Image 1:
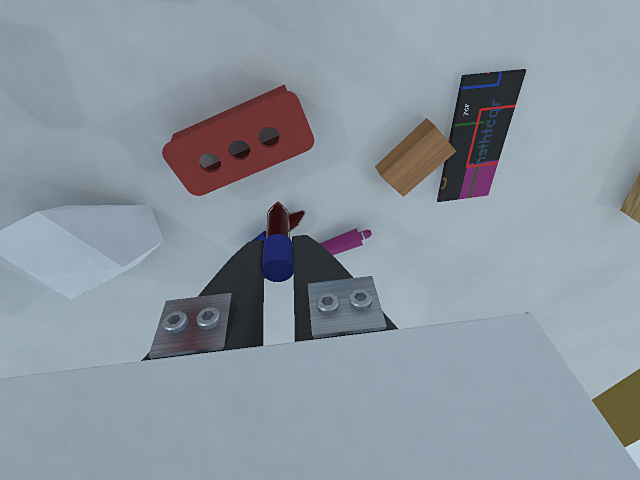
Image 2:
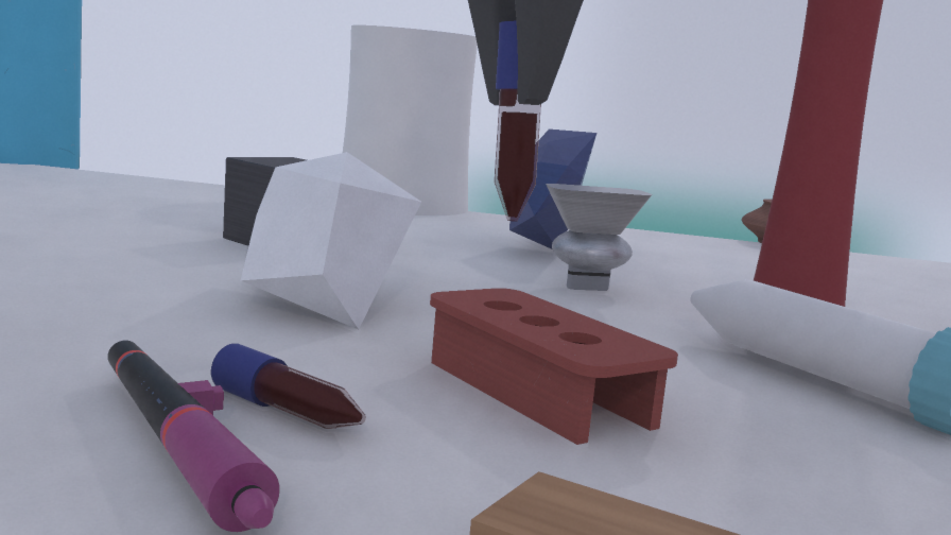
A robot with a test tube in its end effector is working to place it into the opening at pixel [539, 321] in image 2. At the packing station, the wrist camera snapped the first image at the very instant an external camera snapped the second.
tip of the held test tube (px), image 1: (278, 203)
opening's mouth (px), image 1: (239, 150)
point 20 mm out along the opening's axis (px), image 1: (238, 171)
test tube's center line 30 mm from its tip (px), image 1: (278, 251)
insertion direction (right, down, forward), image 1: [-0.17, -0.62, 0.77]
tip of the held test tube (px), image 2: (512, 220)
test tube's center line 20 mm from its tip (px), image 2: (518, 123)
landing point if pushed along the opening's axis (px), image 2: (501, 337)
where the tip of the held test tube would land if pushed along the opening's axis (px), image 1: (274, 174)
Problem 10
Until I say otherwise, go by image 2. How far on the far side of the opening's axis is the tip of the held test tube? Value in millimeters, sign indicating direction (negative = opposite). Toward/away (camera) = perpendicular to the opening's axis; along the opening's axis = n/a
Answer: -17.7
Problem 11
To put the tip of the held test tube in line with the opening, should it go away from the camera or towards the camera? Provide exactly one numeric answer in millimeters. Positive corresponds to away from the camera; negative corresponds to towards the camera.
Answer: 17.7
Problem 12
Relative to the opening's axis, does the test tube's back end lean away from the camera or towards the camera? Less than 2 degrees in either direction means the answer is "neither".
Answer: away
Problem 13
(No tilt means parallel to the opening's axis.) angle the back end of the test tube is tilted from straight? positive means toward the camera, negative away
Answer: -4°
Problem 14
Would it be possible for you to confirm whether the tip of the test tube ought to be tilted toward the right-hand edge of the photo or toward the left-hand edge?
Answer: It ought to be tilted toward the left-hand edge.
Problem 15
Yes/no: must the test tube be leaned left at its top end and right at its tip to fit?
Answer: no
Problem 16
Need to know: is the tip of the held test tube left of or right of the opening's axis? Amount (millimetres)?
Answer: left, 8.1 mm
